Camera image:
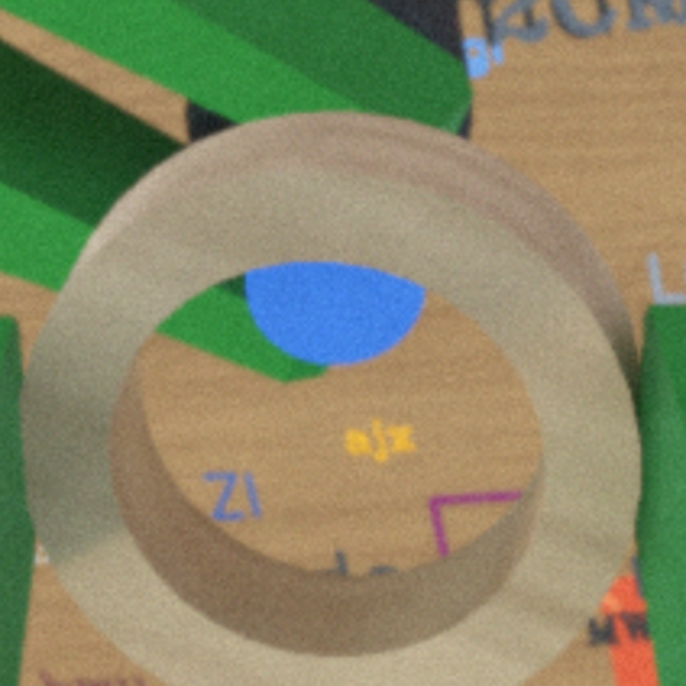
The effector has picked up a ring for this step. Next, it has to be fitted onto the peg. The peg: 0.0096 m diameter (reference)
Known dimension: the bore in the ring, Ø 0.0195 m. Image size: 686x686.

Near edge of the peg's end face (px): (332, 208)
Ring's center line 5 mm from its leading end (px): (332, 438)
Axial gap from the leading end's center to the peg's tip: 17.5 mm
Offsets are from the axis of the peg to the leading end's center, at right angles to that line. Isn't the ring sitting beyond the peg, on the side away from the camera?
No
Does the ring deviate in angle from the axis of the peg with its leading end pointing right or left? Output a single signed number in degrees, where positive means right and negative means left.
7
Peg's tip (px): (335, 288)
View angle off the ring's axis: 26°
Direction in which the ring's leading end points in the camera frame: [0.11, -0.44, 0.89]
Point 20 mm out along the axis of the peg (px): (343, 496)
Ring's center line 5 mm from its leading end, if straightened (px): (347, 449)
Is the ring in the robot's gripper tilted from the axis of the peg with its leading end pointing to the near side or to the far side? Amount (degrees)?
7° to the far side
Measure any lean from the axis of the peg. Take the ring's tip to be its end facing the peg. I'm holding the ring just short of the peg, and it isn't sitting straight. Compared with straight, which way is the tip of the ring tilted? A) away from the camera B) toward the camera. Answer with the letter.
A
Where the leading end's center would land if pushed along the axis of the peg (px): (338, 217)
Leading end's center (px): (345, 392)
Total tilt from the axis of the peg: 10°
